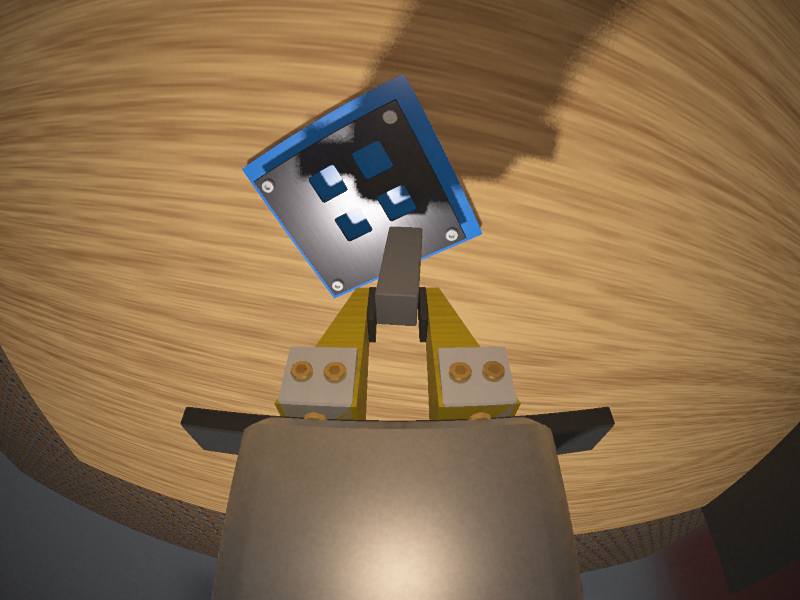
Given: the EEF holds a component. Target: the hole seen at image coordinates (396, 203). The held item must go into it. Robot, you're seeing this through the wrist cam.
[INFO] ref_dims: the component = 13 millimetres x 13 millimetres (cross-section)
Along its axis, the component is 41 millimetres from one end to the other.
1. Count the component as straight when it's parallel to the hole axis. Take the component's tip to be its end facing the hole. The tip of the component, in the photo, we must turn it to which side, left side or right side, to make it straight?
left
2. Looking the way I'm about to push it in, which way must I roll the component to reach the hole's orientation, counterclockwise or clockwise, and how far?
Counterclockwise, 27.9°.
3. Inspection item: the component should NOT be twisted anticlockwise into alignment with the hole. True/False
False
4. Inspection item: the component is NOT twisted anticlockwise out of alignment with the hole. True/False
True
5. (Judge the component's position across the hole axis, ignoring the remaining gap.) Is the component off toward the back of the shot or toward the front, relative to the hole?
Toward the back
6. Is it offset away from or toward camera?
Away
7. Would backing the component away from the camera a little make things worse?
Yes
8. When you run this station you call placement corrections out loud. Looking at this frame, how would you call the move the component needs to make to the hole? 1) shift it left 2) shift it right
1
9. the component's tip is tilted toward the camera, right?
yes
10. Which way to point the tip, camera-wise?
Away from the camera.
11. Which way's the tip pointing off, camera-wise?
Toward the camera.
